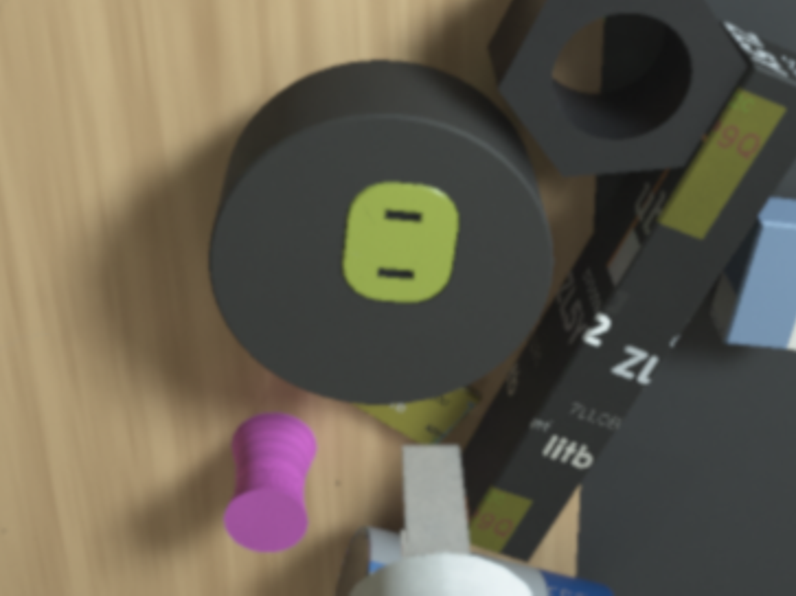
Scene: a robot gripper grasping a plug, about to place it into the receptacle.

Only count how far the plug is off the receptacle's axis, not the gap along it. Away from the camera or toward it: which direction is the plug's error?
Toward the camera.
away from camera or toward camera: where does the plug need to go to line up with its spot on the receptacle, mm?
away from camera, 17.1 mm
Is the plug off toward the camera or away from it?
toward
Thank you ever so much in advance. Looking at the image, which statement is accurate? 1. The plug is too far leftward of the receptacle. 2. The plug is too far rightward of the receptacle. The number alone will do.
2
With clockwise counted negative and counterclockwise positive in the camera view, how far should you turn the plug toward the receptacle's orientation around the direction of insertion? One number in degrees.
-6°
